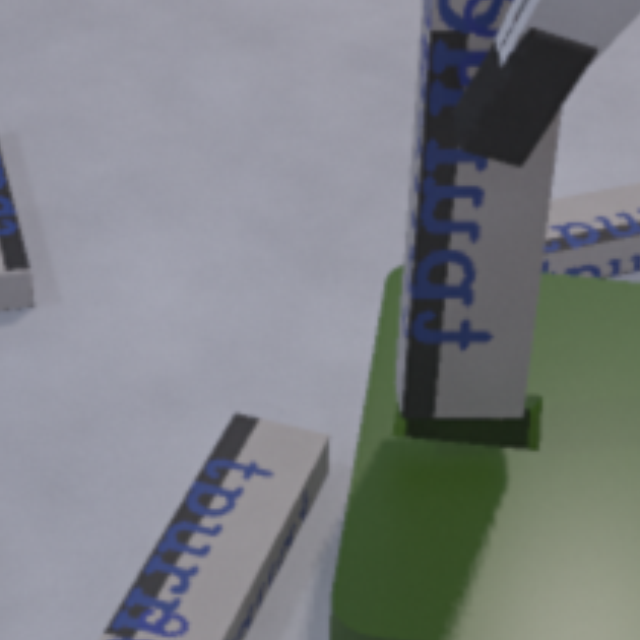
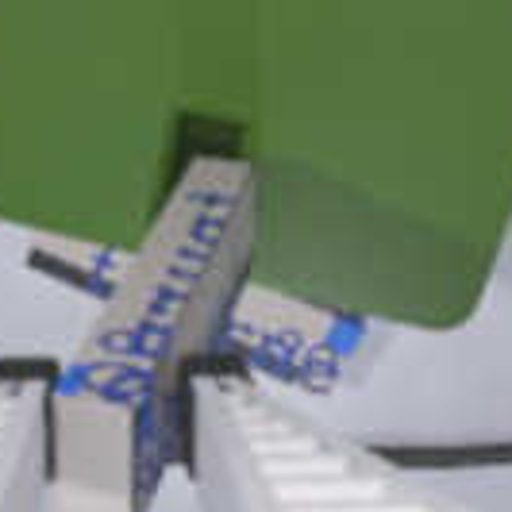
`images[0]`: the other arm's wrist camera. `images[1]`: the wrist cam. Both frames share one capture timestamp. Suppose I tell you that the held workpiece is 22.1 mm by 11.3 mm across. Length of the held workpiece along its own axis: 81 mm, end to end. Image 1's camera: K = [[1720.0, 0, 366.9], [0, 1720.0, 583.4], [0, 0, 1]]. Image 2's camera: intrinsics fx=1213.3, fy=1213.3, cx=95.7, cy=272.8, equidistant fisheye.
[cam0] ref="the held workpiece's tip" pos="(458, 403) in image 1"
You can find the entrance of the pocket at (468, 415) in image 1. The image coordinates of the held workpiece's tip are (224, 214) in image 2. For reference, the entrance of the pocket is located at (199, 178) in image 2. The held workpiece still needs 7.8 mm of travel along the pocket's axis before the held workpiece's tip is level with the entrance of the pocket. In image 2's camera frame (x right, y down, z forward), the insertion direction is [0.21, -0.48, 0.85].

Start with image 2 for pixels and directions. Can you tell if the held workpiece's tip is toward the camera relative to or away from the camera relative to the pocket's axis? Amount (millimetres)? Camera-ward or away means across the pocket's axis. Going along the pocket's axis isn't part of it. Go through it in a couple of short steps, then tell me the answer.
Image 2: leading end at (224, 214), pocket at (199, 178)
Image 1: leading end at (458, 403), pocket at (468, 415)
Let g be the gap along the axis, d the offset away from image 2's camera, and s the offset to the right in image 2
s ≈ 6.5 mm
In image 2 it looks 4.9 mm out along the axis: 0.43 g + 0.9 d - 0.03 s = 4.9
In image 1 it looks 2.0 mm out along the axis: 0.78 g + 0.02 d - 0.63 s = 2.0
Solving: g = 7.8 mm, d = 2.0 mm
Answer: away, 2.0 mm
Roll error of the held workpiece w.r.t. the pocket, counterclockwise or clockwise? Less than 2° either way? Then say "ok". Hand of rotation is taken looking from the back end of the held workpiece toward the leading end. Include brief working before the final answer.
Across its leading end, its midline runs from (198, 211) to (251, 217)
Matched to the pocket, that would run from (199, 206) to (250, 222)
So it's rolled about 11° counterclockwise
Answer: counterclockwise
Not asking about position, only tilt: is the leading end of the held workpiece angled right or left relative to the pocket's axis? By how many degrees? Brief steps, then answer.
Leading end at (224, 214)
50 mm back along its center line: (155, 351)
If it were straight, that would be at (185, 358)
The difference has a component of 31.1 px left
At about 6.59 px/mm, that's 31.1 / 6.59 = 4.7 mm
Its back end leans asin(4.7 / 50) = 5° that way, so its leading end points right
Answer: right, 5°
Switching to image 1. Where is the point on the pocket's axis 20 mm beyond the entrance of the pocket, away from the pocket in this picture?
(478, 329)
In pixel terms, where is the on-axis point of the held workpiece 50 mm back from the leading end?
(483, 148)
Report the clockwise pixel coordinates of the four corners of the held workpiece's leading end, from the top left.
(398, 388), (510, 387), (518, 418), (404, 418)
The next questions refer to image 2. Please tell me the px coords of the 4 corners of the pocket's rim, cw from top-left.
(179, 115), (245, 131), (218, 239), (156, 223)
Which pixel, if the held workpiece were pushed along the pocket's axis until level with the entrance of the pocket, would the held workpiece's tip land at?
(229, 196)
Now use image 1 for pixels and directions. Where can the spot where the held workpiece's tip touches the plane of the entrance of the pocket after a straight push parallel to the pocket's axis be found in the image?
(454, 435)
